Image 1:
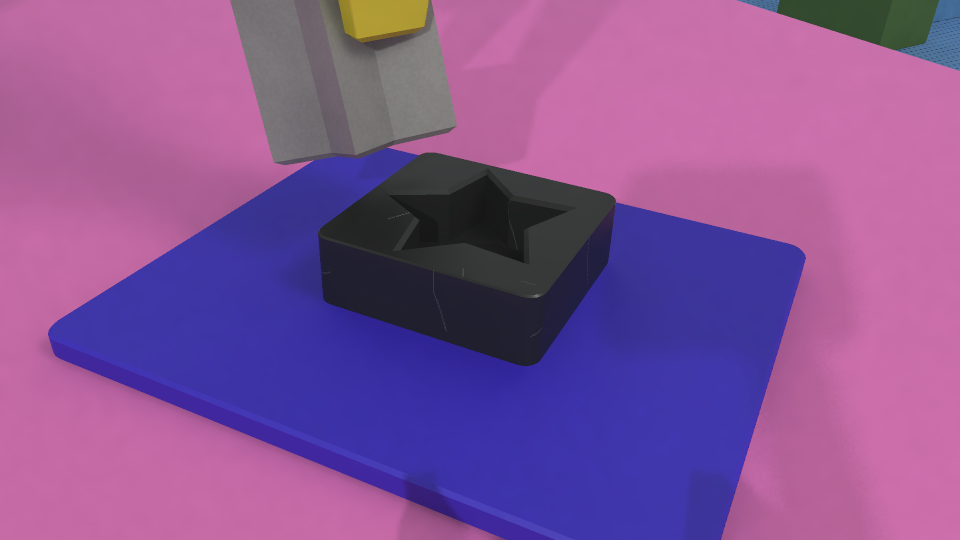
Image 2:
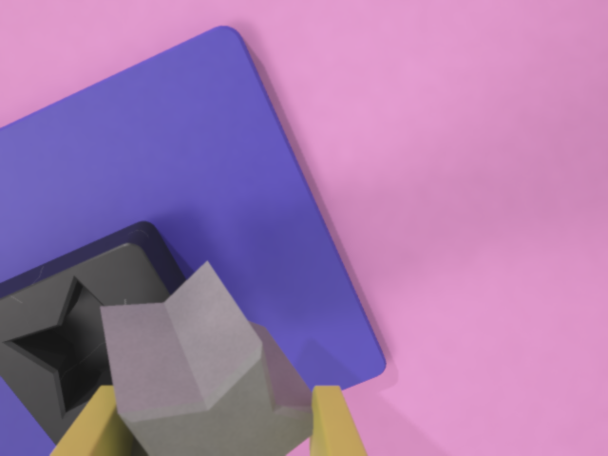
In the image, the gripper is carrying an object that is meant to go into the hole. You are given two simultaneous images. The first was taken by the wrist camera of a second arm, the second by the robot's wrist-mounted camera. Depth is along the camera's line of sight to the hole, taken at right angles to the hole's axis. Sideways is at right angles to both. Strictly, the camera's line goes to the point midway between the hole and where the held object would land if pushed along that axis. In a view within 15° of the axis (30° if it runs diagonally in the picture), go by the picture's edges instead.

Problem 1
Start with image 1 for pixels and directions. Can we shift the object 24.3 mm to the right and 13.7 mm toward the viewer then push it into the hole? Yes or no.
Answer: No. Tilt the object's rear end 12 deg to the right and 16 deg toward the viewer, pivoting on its leading end. Roll it 26 deg anticlockwise, as seen from its rear end. Then make that move, and guide it straight in.
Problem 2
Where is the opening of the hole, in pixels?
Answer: (473, 213)
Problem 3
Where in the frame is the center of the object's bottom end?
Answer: (369, 145)
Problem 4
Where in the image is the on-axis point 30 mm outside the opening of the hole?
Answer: (478, 89)
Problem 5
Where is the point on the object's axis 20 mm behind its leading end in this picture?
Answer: (349, 59)
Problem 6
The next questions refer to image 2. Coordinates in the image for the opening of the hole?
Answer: (96, 355)
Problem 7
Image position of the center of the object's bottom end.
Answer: (180, 339)
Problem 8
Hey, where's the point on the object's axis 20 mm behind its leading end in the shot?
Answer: (198, 385)
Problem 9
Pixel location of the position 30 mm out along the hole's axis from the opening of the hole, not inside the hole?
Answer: (56, 432)
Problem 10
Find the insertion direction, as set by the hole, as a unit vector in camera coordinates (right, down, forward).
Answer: [-0.07, -0.35, 0.93]
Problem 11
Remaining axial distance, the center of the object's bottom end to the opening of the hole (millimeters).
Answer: 10.9 mm
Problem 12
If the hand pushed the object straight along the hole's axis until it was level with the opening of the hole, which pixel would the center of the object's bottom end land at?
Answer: (186, 317)
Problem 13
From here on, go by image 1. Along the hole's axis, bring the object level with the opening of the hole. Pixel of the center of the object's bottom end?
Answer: (371, 186)
